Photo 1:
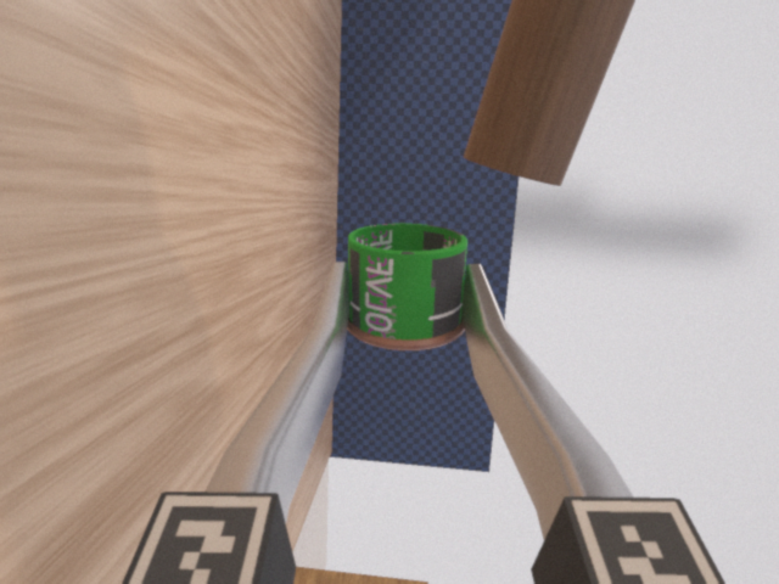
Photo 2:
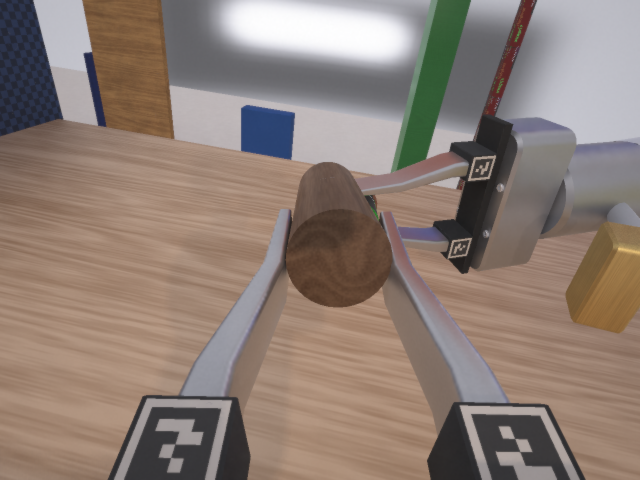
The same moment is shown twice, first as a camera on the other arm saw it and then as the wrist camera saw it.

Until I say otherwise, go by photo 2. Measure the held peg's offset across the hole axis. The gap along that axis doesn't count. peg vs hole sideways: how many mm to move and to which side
11.9 mm, right
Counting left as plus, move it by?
-11.9 mm
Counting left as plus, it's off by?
11.9 mm
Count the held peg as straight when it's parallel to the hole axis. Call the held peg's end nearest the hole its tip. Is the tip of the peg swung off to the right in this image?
No.
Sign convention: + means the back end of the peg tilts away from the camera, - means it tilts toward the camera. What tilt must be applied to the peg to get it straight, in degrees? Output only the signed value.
+13.5
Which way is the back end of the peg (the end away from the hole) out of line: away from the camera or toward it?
Toward it
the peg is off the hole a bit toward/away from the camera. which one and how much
toward, 32.3 mm
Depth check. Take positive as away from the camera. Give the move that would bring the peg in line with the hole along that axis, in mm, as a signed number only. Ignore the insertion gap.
+32.3
